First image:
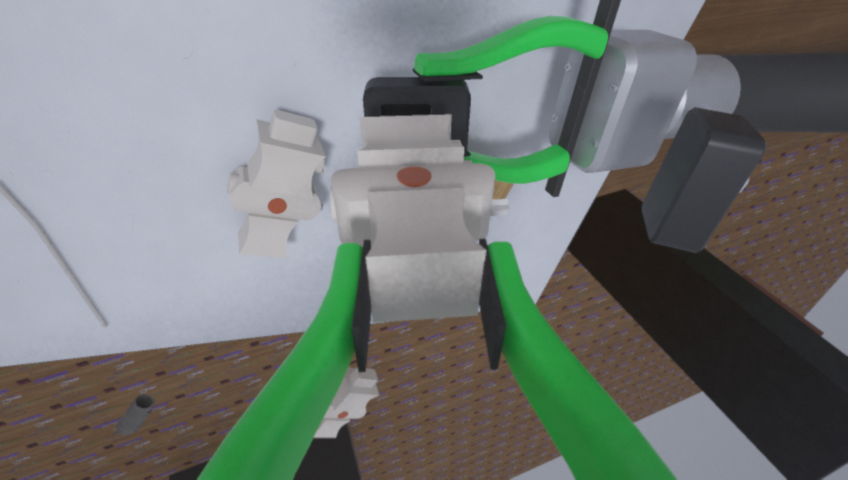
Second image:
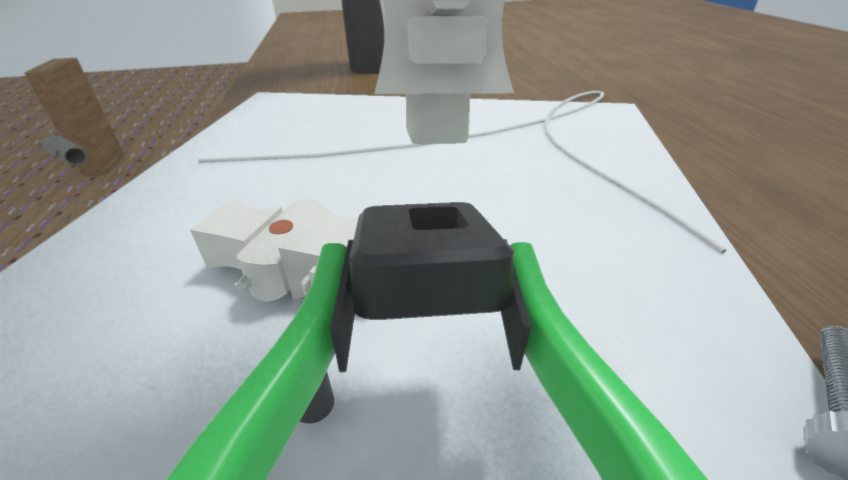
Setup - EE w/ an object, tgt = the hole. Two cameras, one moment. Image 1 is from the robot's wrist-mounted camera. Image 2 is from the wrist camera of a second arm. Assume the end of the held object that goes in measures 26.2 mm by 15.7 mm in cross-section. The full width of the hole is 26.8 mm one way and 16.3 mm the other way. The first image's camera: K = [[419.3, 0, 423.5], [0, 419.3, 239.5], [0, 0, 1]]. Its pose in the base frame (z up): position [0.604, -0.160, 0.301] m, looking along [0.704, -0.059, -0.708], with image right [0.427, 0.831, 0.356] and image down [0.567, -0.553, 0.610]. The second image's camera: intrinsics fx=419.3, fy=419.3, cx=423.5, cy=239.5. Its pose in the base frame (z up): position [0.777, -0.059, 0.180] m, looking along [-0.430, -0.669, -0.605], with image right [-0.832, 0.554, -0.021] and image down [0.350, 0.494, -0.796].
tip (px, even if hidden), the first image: (404, 139)
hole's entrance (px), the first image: (405, 119)
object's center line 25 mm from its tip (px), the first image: (408, 165)
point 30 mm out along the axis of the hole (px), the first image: (405, 145)
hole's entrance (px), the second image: (436, 217)
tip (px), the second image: (435, 137)
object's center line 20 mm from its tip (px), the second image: (435, 62)
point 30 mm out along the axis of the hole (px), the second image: (434, 115)
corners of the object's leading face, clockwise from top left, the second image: (407, 131), (453, 131), (468, 143), (412, 144)
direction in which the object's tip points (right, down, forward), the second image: [0.00, 0.93, 0.37]
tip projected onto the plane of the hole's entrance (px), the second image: (436, 216)
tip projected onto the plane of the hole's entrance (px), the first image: (405, 119)
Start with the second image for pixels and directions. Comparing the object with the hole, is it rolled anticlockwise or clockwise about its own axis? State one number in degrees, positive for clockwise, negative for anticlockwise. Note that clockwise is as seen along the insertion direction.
0.0
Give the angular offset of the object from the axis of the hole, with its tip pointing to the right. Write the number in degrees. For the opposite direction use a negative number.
-1.4
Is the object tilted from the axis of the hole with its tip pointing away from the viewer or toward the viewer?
away
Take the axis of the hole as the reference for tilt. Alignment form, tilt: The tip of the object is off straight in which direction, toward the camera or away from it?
The tip is off straight by 3.8° away from the camera.
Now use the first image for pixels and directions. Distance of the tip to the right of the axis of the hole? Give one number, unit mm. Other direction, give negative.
-0.2
